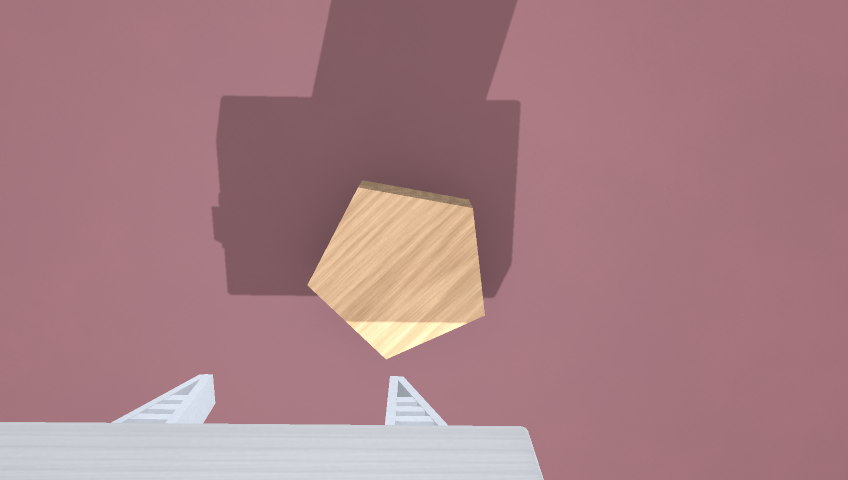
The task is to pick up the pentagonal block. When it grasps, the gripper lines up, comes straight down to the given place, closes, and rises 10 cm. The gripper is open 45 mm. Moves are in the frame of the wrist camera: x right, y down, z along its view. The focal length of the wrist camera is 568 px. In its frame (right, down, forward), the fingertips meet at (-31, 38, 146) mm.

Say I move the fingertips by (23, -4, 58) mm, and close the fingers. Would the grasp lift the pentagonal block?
No
